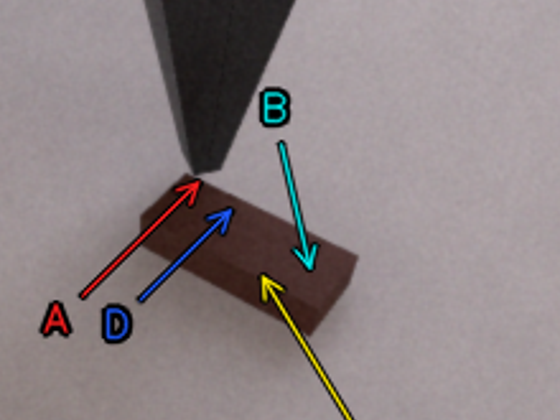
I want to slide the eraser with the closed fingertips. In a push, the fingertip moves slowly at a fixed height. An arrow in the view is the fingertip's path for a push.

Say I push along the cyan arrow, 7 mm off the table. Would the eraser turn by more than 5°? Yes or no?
Yes
